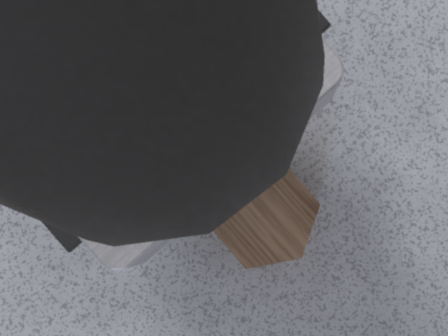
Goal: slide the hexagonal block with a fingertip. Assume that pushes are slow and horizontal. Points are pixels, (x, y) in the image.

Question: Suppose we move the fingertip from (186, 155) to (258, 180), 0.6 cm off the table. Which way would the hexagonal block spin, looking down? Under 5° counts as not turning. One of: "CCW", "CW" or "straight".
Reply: CW
